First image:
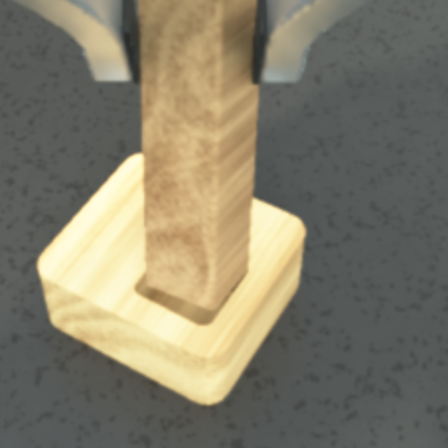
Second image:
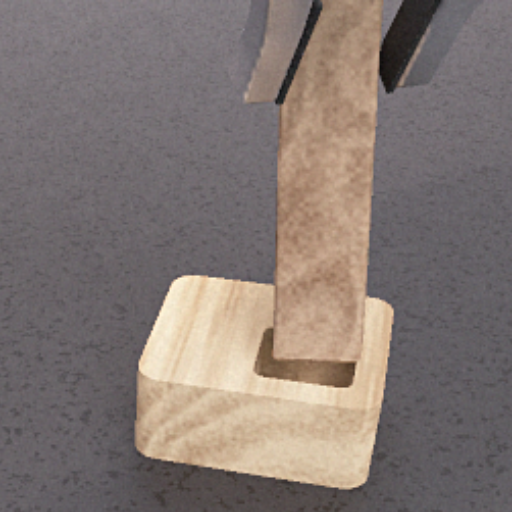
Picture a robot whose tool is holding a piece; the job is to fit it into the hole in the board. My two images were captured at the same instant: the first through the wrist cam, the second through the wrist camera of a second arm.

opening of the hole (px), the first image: (191, 278)
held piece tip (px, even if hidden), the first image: (197, 278)
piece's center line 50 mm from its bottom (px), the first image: (200, 82)
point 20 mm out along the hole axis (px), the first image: (190, 222)
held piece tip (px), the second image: (318, 349)
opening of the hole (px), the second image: (307, 356)
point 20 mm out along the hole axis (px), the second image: (319, 273)
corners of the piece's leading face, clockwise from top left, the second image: (283, 336), (359, 338), (356, 363), (276, 360)
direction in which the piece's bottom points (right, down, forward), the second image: [0.05, 0.90, 0.43]
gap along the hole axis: 3 mm
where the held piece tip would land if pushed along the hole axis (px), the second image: (317, 359)
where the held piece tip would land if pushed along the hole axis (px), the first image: (198, 284)

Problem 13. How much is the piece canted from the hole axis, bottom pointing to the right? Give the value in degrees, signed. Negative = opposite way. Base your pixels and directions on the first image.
-1

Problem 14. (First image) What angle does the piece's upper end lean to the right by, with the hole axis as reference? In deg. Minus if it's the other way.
+1

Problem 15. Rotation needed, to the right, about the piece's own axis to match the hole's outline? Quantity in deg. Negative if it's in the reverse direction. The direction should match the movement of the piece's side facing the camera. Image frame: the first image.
-1

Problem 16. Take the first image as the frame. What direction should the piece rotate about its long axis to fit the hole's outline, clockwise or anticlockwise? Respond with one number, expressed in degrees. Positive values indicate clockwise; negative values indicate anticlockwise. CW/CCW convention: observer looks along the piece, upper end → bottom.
+1

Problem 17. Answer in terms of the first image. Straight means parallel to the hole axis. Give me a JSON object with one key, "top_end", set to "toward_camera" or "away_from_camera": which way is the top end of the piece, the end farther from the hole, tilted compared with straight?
{"top_end": "away_from_camera"}

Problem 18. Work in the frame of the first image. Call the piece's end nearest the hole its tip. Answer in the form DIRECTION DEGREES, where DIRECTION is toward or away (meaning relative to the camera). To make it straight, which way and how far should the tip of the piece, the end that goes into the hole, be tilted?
away 14

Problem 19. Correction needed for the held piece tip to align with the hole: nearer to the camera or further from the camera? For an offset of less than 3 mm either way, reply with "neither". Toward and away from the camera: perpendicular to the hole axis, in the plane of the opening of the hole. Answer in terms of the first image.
neither

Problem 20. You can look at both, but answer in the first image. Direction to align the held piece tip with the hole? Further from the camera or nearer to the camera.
further

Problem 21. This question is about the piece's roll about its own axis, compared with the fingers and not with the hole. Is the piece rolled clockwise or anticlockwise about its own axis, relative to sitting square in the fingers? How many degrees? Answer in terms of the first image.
clockwise, 29°
